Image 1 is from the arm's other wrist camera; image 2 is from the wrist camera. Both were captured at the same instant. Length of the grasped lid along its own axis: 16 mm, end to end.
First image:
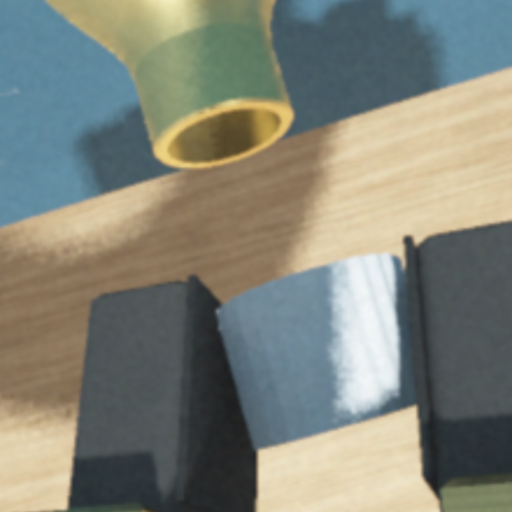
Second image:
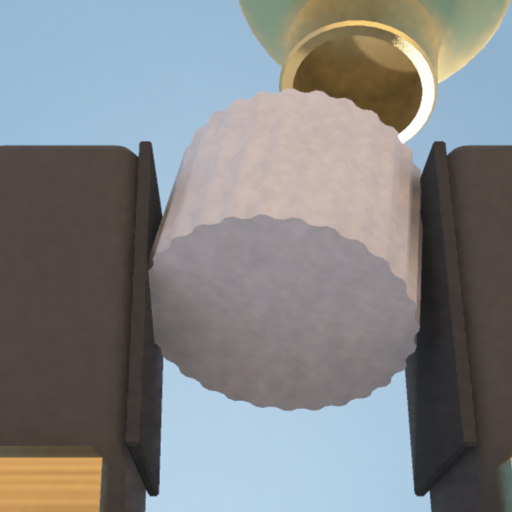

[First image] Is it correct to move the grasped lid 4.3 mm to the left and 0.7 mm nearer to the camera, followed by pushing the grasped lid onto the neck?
Yes. It's already straight, so go ahead.
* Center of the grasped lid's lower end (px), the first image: (308, 287)
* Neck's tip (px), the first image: (224, 137)
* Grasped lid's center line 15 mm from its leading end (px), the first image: (345, 413)
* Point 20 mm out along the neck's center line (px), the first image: (272, 300)
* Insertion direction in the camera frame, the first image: [-0.28, -0.96, 0.10]
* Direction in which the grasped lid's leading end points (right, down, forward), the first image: [-0.28, -0.96, 0.10]
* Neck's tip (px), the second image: (356, 93)
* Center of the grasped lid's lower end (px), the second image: (299, 192)
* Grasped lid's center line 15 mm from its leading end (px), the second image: (278, 311)
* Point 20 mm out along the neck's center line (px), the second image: (341, 214)
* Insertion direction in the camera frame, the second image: [0.16, -0.68, 0.71]
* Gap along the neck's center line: 19.7 mm
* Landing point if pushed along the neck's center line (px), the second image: (320, 75)
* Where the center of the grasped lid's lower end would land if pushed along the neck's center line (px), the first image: (260, 129)
